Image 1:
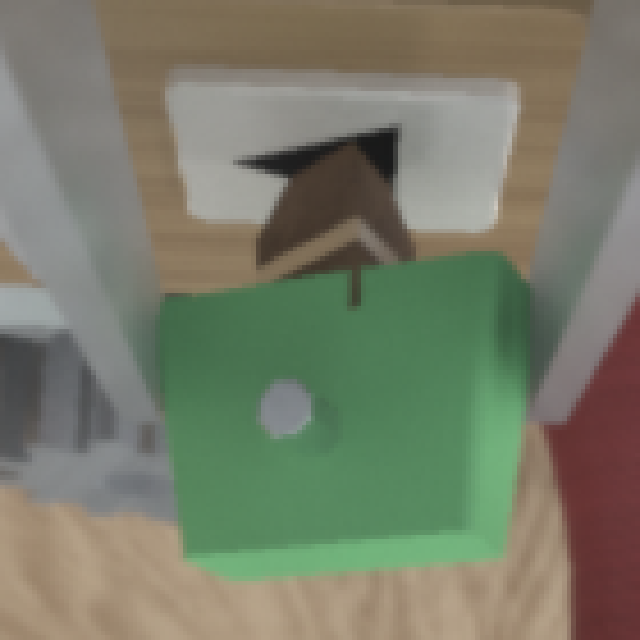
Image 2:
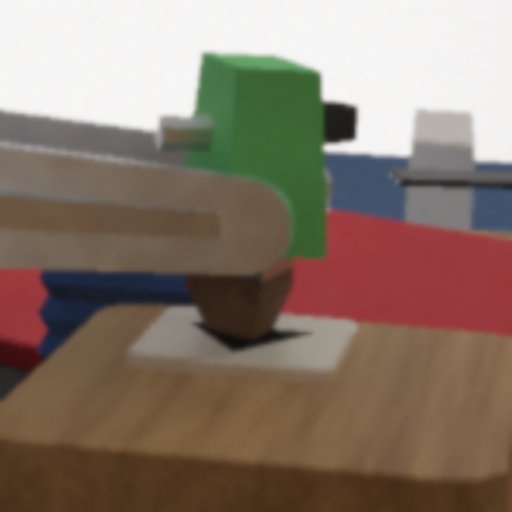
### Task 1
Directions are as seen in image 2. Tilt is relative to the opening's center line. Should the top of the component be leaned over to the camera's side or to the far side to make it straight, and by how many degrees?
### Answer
To the camera's side, 2.5 degrees.
